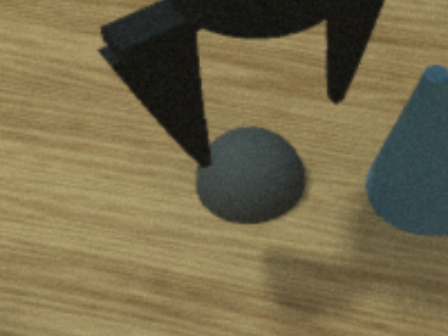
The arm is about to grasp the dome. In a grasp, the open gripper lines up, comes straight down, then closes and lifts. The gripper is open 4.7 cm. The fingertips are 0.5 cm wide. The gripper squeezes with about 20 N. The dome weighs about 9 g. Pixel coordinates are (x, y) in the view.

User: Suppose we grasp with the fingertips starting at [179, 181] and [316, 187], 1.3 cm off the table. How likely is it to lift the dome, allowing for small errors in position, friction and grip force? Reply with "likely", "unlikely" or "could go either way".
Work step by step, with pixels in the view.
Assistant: Way in: clear.
The fingers overlap it by 0.3 cm from their tips.
They meet a corner or a slope.
That's too steep for friction to hold.
Answer: unlikely
